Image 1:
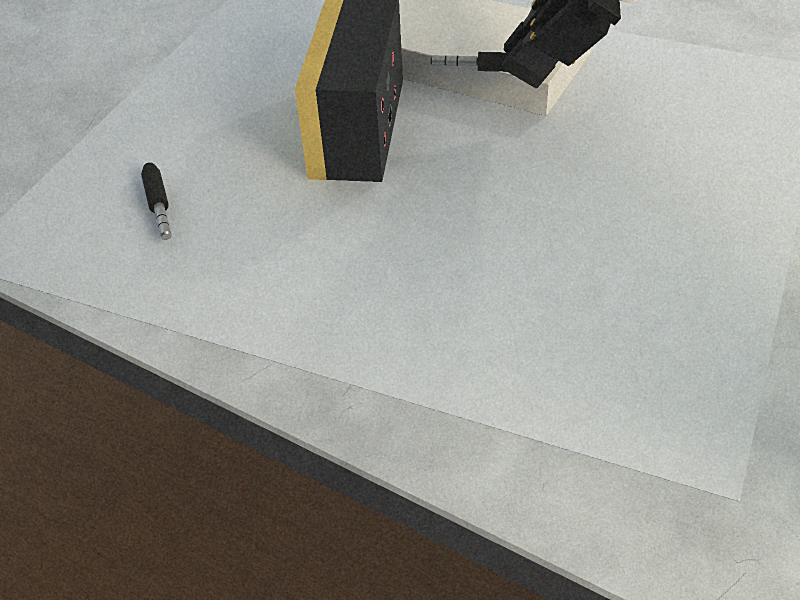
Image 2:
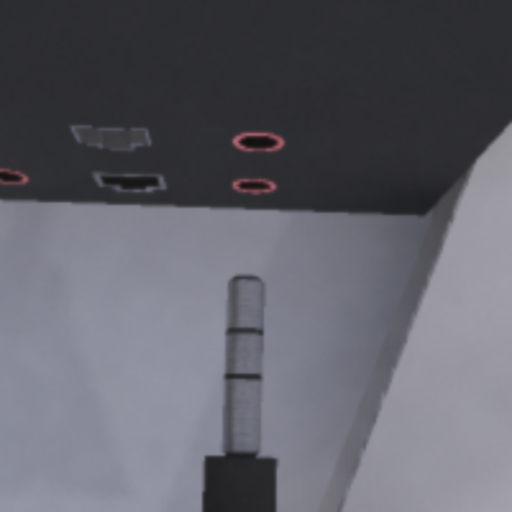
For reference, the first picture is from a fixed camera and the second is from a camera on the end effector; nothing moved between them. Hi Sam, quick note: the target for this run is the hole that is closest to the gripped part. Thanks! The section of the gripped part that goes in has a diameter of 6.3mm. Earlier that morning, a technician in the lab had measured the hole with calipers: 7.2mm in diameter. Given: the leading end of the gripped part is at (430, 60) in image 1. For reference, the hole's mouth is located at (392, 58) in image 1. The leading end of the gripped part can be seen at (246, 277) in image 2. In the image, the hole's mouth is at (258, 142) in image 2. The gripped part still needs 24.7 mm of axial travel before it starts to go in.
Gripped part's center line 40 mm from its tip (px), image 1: (493, 61)
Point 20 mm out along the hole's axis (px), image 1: (423, 59)
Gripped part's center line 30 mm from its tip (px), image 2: (240, 457)
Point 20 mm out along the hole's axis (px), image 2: (255, 252)
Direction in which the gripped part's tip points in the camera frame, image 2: [0.03, -0.98, 0.19]
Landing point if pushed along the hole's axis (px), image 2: (250, 140)
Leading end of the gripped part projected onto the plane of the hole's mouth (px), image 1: (392, 59)

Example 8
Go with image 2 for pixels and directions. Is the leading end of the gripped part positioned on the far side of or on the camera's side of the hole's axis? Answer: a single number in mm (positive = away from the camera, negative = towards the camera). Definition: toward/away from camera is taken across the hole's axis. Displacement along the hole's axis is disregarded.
-0.6

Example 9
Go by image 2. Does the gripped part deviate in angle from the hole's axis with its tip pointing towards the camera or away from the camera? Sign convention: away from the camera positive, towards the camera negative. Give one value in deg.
0
